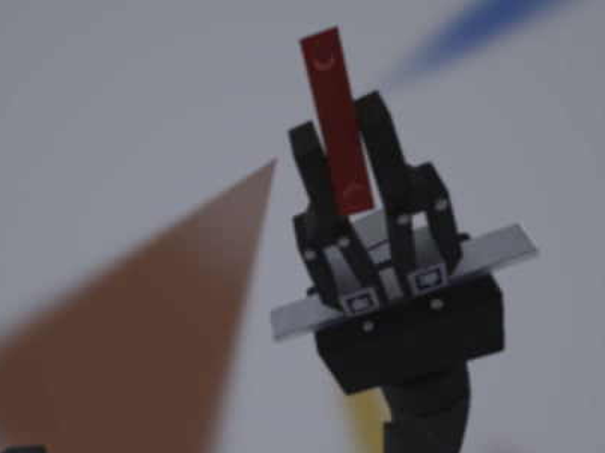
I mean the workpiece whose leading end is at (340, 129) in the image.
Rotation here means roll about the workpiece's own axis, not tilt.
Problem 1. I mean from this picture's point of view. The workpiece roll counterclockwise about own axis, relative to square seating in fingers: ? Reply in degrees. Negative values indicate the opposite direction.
-6.8
